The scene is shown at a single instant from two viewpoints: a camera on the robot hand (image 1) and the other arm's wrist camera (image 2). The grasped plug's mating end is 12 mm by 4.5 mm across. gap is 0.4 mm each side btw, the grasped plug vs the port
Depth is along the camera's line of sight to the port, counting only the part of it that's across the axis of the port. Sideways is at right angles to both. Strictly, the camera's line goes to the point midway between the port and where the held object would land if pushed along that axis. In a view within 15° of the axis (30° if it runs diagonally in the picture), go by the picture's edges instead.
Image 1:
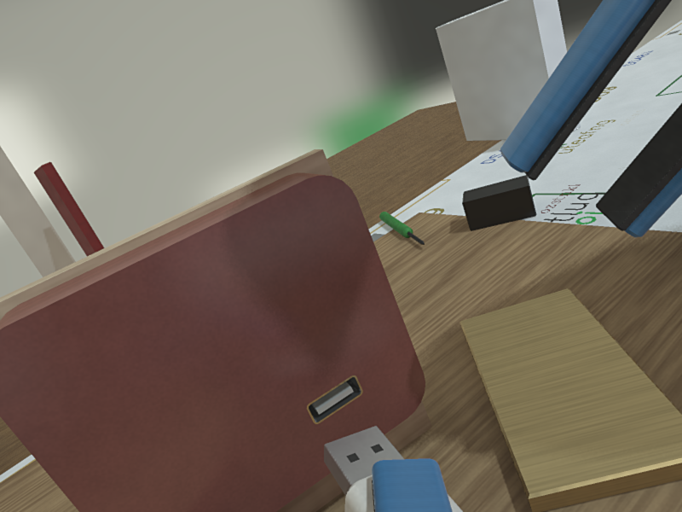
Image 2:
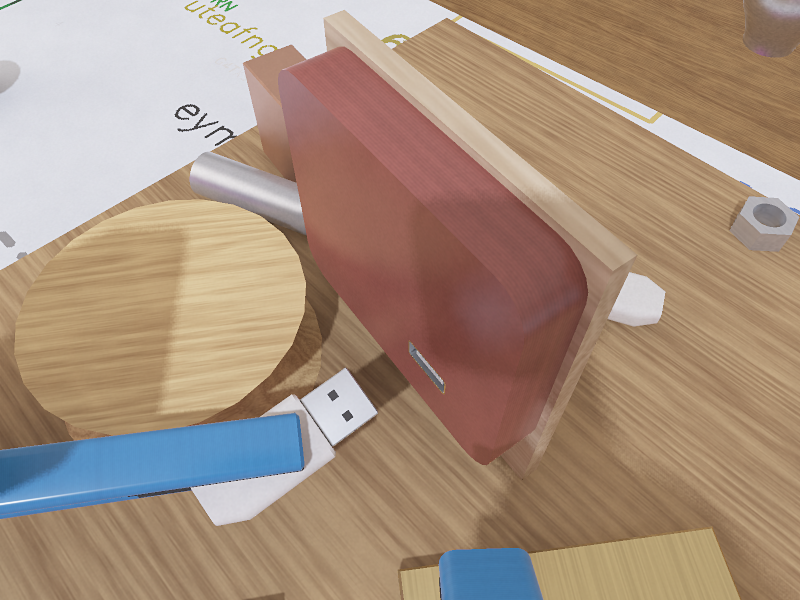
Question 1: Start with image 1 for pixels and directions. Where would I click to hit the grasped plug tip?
(350, 442)
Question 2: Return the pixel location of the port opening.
(335, 399)
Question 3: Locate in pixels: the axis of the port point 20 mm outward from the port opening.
(377, 447)
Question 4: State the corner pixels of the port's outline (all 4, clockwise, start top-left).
(307, 406), (354, 375), (362, 392), (316, 423)
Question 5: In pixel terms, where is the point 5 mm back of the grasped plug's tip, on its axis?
(362, 459)
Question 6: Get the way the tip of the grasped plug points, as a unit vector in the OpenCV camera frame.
[-0.47, -0.33, 0.82]
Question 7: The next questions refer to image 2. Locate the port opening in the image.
(426, 367)
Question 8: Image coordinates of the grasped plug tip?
(362, 390)
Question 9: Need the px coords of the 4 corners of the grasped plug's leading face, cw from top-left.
(346, 366), (379, 412), (378, 414), (346, 369)
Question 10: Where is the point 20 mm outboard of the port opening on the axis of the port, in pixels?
(350, 415)
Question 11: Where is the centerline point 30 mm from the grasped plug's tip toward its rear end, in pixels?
(243, 476)
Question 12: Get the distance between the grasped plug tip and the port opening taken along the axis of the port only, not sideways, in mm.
14.7 mm
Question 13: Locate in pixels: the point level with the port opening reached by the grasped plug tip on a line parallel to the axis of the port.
(417, 356)
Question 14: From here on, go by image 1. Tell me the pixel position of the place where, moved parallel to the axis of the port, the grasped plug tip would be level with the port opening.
(322, 407)
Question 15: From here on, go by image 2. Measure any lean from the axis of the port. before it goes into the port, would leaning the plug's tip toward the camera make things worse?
yes
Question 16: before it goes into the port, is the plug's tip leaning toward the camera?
yes
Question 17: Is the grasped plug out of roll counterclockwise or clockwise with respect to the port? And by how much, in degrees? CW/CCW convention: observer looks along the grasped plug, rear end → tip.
Clockwise, 21°
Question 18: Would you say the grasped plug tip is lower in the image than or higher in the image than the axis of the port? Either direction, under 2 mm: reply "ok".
Higher
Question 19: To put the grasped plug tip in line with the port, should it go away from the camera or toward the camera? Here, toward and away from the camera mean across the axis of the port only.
Toward
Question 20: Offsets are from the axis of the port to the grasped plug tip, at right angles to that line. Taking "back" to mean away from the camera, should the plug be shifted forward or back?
forward
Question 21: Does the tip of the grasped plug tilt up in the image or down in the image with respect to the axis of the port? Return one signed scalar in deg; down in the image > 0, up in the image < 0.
-4
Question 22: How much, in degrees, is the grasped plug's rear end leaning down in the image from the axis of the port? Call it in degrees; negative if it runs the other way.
4
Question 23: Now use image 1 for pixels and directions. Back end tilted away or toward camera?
away
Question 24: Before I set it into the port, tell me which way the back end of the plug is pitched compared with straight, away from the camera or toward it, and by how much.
Away from the camera by 9°
